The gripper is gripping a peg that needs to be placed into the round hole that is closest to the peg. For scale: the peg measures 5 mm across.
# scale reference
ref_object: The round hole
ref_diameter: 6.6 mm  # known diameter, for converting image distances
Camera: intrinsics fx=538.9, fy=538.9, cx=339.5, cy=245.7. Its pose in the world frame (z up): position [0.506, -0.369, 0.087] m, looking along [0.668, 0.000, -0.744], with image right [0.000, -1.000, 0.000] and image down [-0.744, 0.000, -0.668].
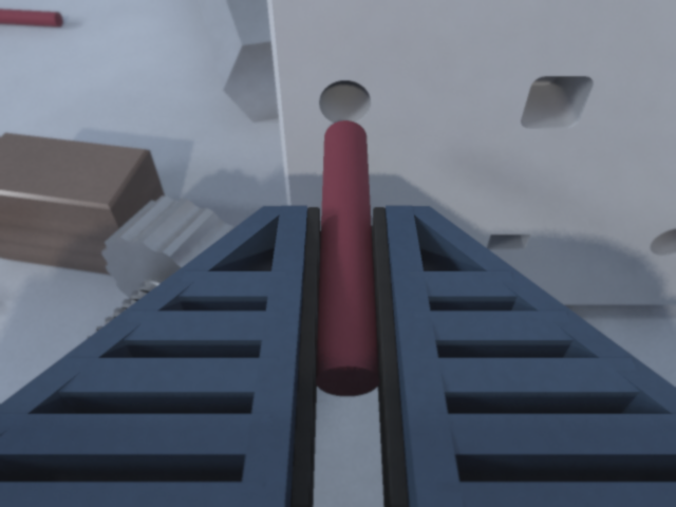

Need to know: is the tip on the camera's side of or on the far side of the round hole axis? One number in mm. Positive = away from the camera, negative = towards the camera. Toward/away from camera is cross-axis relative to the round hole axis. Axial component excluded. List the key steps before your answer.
Tip at (345, 138), round hole at (345, 103)
Gap along the axis ≈ 8.0 mm
Pushed straight in, it lands at (345, 99)
Its miss has a component of 3.9 px towards the camera
Scale that way ≈ 6.87 px/mm
Offset = 3.9 / 6.87 = 0.6 mm
Answer: -0.6

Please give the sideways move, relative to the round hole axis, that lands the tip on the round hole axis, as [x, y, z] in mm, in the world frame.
[0.0, 0.0, -0.6]

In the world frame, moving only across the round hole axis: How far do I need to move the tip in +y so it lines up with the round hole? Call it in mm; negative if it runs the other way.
0.0

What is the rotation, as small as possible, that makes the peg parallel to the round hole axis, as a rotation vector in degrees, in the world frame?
[0, 0, 0]

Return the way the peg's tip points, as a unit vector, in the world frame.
[1.00, 0.00, 0.00]
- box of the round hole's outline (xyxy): [319, 80, 370, 124]
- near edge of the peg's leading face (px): (345, 120)
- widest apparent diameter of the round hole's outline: 52 px
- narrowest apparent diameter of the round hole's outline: 45 px
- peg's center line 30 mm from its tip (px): (347, 371)
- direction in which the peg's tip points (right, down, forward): [0.00, -0.75, 0.67]
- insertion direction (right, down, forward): [0.00, -0.74, 0.67]
